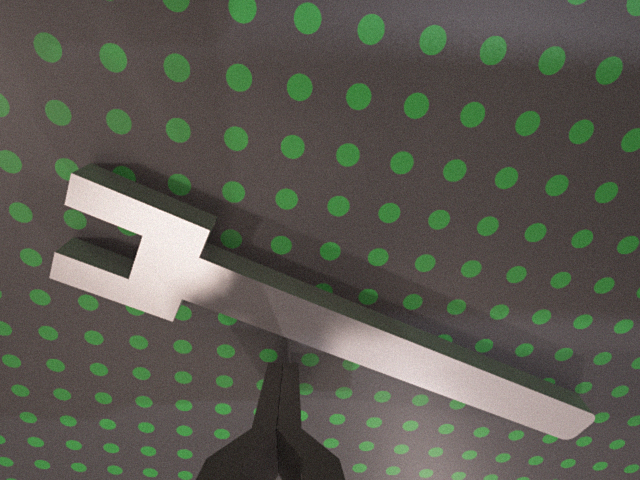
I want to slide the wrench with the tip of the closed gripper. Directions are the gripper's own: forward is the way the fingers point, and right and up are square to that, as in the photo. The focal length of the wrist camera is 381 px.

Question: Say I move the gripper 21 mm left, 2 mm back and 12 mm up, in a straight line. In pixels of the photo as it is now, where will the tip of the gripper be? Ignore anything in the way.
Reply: (222, 364)

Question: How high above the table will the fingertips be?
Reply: 7 mm

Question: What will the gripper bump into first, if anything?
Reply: Nothing
